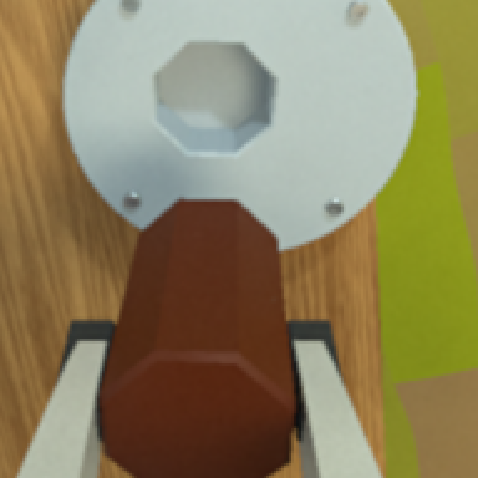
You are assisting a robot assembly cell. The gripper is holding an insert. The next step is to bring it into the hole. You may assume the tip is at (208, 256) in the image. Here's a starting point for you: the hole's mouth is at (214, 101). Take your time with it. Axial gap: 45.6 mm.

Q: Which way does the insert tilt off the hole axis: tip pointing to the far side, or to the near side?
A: far side
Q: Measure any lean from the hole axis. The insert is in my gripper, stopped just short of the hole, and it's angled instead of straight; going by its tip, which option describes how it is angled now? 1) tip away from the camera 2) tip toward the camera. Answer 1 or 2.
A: 1
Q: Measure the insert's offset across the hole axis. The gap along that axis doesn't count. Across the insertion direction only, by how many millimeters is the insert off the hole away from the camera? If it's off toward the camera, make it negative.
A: +23.6 mm
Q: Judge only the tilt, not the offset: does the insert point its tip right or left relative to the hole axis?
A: right
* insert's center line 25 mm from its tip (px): (203, 322)
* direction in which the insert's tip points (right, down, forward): [0.05, -0.35, 0.94]
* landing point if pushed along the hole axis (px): (209, 170)
